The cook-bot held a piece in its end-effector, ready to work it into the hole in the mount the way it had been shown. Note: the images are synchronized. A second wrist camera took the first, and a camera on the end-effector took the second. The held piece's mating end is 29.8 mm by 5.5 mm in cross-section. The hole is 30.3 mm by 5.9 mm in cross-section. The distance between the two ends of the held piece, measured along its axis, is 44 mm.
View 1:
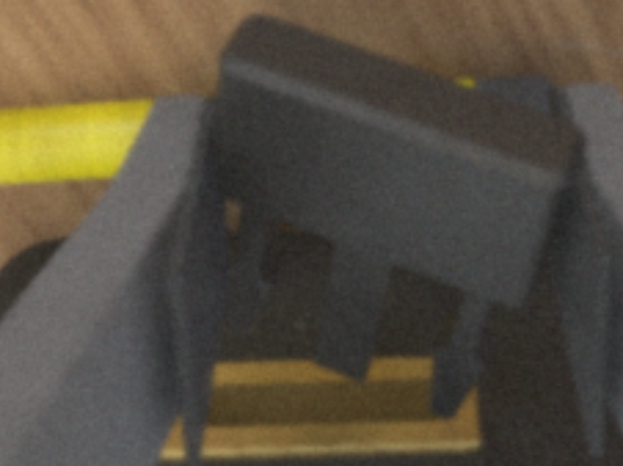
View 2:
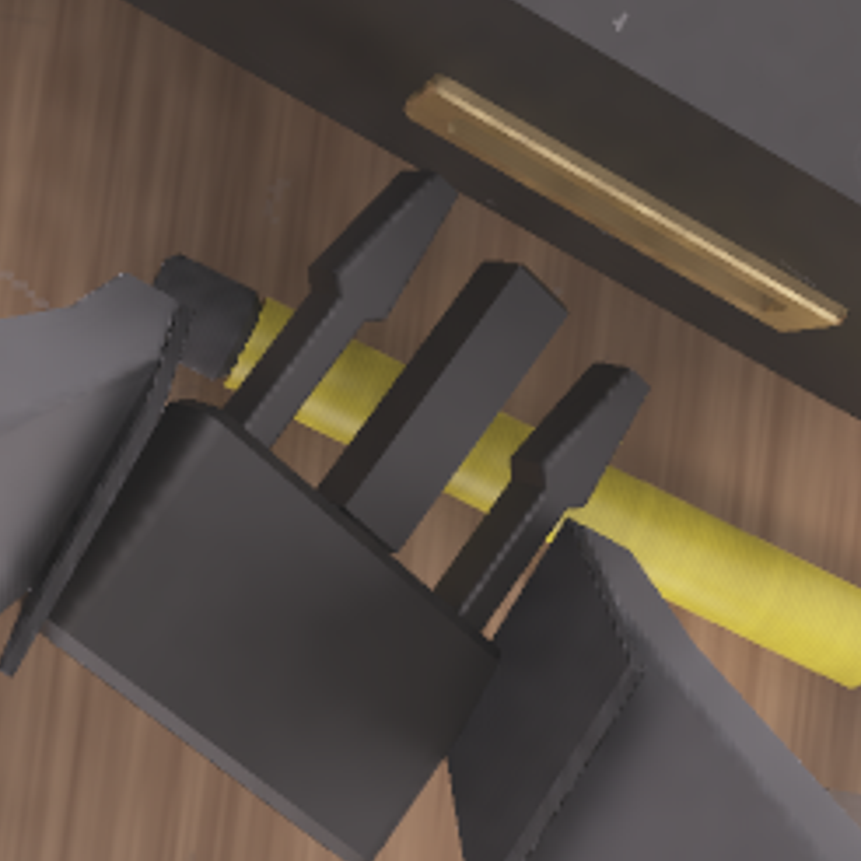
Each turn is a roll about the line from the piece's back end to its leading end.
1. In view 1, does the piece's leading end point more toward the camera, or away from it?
Away
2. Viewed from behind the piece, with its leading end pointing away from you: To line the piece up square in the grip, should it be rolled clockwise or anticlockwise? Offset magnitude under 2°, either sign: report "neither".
Anticlockwise
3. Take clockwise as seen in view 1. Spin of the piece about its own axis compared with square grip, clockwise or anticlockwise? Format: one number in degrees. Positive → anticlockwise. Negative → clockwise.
-21
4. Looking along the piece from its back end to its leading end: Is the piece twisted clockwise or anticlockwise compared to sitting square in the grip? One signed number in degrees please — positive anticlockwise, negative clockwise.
-21
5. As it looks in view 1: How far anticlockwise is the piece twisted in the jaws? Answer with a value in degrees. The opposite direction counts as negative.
-21
